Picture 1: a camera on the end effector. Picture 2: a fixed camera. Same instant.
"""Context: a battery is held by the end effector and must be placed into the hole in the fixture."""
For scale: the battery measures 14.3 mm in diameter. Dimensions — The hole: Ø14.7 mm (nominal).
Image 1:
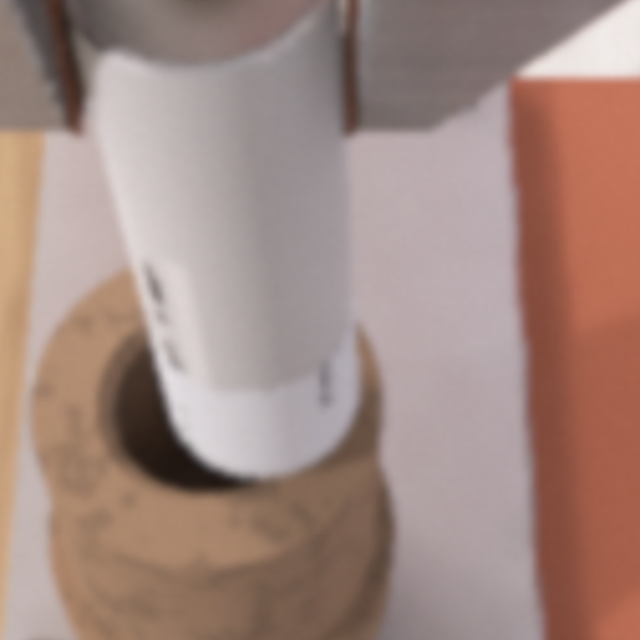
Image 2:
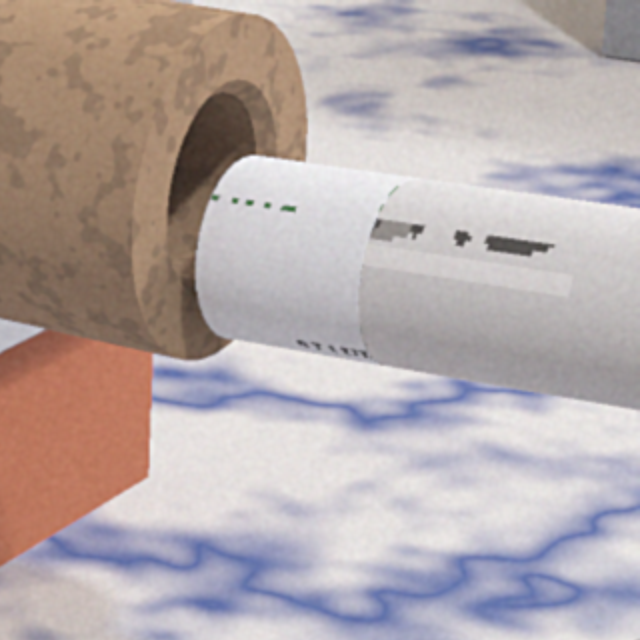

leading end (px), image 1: [264, 391]
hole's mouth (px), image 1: [206, 400]
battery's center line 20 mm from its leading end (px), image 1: [243, 258]
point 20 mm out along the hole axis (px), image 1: [191, 269]
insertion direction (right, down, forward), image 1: [0.00, 0.47, 0.88]
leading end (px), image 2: [238, 247]
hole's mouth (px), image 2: [223, 189]
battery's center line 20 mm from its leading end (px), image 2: [474, 284]
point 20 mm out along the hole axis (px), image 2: [459, 234]
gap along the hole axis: 1.5 mm
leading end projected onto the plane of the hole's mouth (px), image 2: [220, 243]
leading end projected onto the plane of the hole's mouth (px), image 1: [264, 400]
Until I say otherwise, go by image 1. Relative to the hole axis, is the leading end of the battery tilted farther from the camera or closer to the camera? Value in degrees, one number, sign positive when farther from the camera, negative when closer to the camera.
0
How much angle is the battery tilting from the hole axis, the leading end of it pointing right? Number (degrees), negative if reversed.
3
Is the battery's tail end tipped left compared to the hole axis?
yes
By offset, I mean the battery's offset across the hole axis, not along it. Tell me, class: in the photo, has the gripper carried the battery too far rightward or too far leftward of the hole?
It has carried it too far rightward.
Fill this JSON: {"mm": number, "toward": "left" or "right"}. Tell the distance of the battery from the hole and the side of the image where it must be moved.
{"mm": 4.4, "toward": "left"}
